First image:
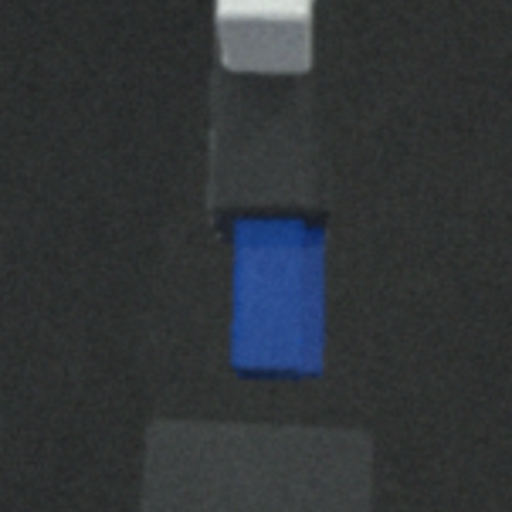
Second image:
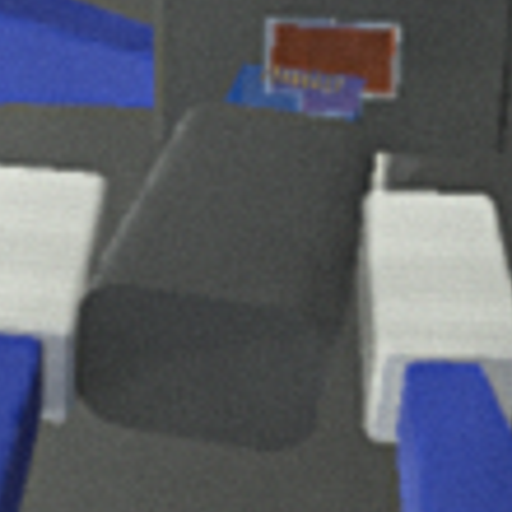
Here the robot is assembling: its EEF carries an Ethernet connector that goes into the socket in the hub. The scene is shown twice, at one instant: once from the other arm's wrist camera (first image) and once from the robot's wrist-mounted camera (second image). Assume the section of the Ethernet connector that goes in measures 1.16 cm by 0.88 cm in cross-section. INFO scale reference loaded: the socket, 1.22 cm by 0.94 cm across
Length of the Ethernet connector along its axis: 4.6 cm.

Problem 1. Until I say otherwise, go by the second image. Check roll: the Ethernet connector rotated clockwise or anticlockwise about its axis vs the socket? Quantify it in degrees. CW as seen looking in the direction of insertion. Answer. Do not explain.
Clockwise, 2°

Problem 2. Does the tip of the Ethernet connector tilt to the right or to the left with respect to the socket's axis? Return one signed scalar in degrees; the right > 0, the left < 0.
6

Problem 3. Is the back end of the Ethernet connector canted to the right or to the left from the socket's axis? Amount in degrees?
Left, 6°

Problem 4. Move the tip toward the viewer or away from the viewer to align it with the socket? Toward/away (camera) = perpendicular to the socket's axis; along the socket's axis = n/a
Toward

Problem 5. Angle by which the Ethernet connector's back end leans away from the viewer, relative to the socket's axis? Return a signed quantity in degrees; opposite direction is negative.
-1
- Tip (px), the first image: (267, 375)
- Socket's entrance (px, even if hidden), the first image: (250, 447)
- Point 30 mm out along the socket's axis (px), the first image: (263, 173)
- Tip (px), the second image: (302, 101)
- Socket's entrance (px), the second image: (332, 59)
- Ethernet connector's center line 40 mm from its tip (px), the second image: (215, 321)
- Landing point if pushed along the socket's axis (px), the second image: (306, 71)
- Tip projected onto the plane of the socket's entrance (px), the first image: (264, 445)
